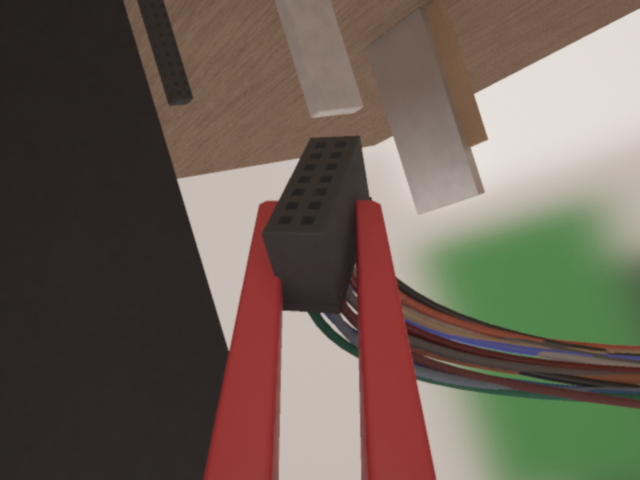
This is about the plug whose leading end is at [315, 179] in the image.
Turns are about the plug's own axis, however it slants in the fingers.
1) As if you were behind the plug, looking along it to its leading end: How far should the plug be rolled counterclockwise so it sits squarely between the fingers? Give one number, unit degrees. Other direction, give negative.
-14

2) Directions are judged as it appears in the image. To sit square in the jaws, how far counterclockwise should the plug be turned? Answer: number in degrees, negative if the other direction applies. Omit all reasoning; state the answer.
14

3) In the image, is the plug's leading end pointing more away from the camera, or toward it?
toward

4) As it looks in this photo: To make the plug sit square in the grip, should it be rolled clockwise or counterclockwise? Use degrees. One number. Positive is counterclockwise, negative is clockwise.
14
